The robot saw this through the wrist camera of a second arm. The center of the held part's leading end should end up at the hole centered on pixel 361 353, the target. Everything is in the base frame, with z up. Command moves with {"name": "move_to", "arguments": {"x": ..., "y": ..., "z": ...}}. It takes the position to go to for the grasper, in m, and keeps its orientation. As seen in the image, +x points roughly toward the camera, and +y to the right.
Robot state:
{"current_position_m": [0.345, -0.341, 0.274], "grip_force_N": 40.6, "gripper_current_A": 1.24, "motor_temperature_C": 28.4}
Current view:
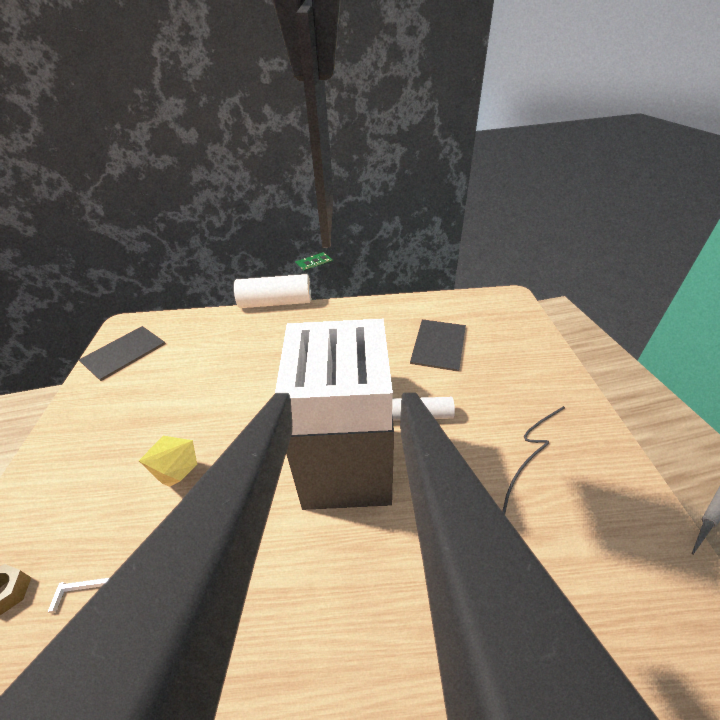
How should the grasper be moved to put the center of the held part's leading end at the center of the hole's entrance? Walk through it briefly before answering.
Now at [0.345, -0.341, 0.274]
Move by [-0.003, 0.013, -0.089]
x: 0.345 - 0.003 = 0.342
y: -0.341 + 0.013 = -0.328
z: 0.274 - 0.089 = 0.185
Answer: {"name": "move_to", "arguments": {"x": 0.342, "y": -0.328, "z": 0.185}}

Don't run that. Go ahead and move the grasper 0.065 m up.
{"name": "move_to", "arguments": {"x": 0.345, "y": -0.341, "z": 0.339}}
